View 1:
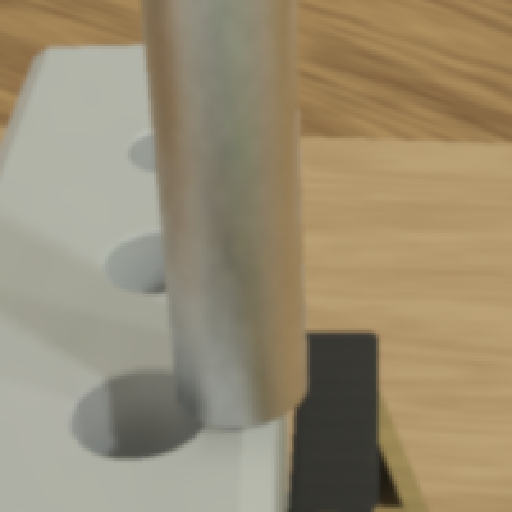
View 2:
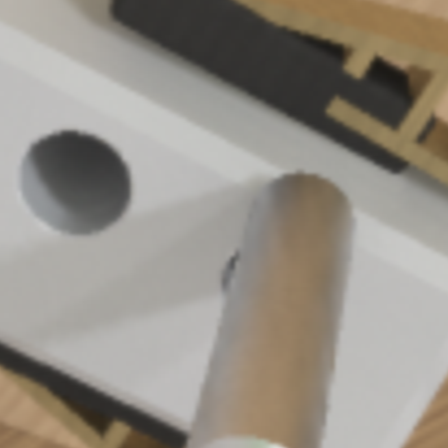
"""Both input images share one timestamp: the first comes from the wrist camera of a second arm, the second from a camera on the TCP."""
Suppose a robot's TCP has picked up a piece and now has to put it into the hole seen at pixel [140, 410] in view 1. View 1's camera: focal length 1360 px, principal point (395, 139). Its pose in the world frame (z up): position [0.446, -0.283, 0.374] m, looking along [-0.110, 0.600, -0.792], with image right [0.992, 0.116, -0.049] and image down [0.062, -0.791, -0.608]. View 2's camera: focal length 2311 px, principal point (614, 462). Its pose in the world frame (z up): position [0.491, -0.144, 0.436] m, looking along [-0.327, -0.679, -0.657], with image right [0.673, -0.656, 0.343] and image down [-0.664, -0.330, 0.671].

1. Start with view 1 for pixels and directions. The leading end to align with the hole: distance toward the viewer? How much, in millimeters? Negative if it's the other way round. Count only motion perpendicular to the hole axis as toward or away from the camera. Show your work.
View 1: leading end at (242, 395), hole at (140, 410)
View 2: leading end at (303, 218), hole at (276, 288)
Let g be the gap along the axis, d the offset away from view 1's camera, and s the offset to the right in view 1
s ≈ 6.5 mm
In view 1 it looks 0.0 mm out along the axis: 0.78 g + 0.62 d - 0.03 s = 0.0
In view 2 it looks 0.9 mm across the axis (right is positive): -0.99 d + 0.16 s = 0.9
Solving: g = 0.1 mm, d = 0.1 mm
=> 0.1
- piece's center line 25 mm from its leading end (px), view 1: (220, 35)
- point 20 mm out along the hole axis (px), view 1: (110, 129)
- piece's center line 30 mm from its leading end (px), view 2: (267, 388)
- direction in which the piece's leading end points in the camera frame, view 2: [-0.04, -0.47, 0.88]
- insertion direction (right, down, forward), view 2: [-0.04, -0.47, 0.88]
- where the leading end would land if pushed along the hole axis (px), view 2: (303, 218)
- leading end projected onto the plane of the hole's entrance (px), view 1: (242, 397)
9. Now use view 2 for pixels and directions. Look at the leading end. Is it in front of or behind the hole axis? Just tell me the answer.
in front
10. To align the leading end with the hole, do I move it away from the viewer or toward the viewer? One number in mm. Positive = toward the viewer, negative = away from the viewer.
-6.4
